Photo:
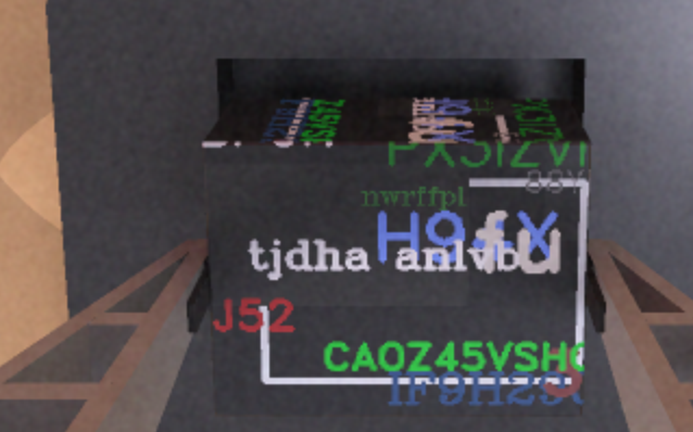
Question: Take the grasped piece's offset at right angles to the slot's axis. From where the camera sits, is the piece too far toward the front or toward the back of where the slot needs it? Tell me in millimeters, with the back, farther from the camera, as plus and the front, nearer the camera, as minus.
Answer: +2.9 mm
